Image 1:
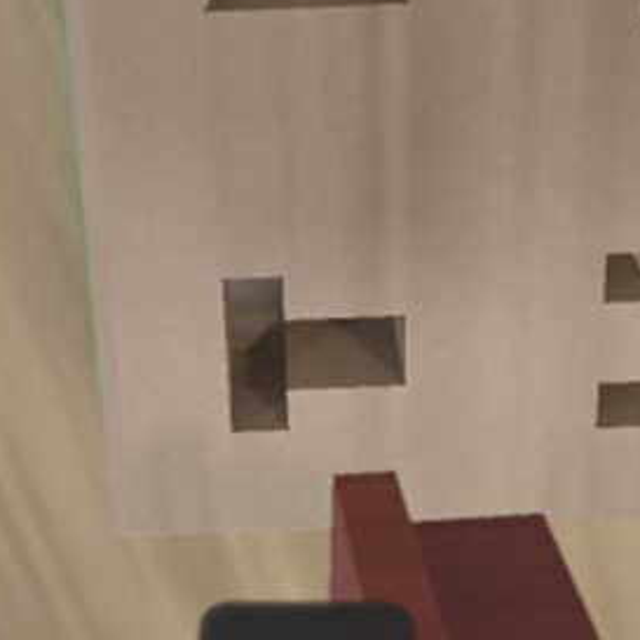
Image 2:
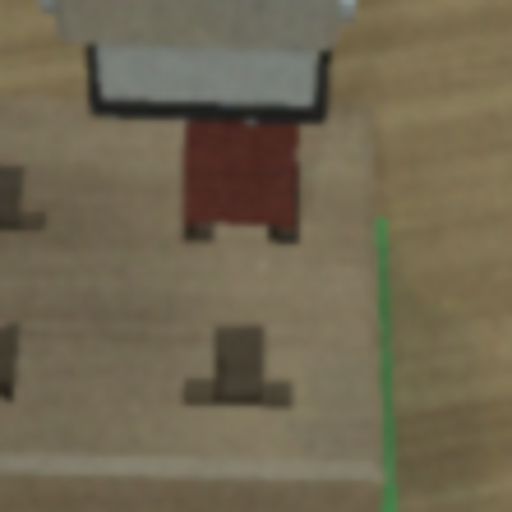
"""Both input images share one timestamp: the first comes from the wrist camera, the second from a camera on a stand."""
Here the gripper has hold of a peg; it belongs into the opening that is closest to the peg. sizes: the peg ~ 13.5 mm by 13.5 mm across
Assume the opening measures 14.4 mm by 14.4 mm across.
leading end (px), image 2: (241, 190)
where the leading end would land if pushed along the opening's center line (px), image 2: (236, 329)
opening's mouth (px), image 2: (239, 365)
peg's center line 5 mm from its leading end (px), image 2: (242, 156)
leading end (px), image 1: (435, 556)
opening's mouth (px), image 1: (316, 354)
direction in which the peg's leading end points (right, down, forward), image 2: [0.00, 0.61, 0.79]
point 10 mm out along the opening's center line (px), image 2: (241, 310)
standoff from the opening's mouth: 23.8 mm
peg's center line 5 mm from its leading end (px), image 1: (454, 614)

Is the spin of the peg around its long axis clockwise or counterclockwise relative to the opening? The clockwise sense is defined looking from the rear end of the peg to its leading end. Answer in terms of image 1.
clockwise

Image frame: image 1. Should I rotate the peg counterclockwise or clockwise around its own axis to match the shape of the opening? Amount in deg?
3 degrees counterclockwise
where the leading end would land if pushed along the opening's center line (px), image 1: (396, 347)

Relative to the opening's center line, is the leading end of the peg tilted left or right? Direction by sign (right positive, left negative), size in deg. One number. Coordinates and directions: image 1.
-5
